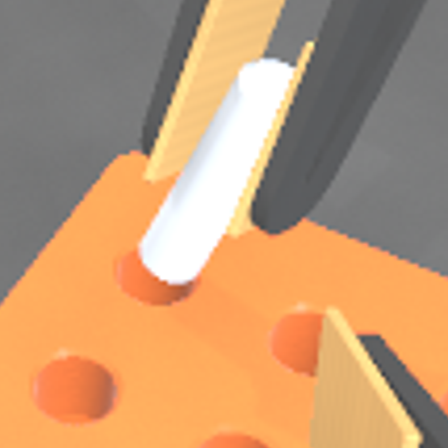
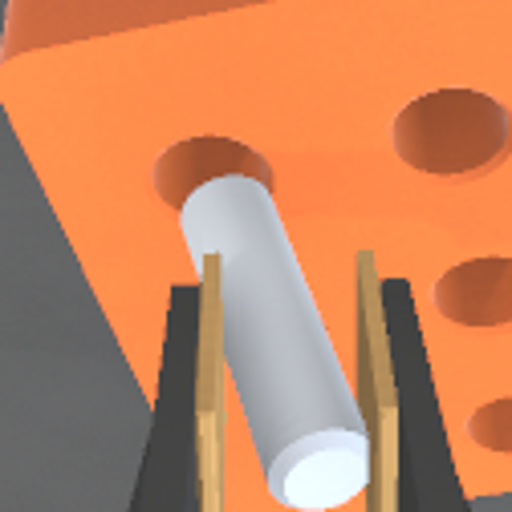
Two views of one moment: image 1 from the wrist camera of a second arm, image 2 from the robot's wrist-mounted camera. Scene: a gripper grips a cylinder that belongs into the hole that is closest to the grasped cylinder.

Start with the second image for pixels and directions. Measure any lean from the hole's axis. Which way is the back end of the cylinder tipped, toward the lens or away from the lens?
Toward the lens
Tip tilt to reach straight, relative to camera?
8° toward the camera.
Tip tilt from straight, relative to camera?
8° away from the camera.
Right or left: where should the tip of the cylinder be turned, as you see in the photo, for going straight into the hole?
right
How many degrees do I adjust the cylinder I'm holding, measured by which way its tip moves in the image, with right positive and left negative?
13°
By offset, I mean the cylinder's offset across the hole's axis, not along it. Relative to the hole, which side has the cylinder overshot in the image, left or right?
Right
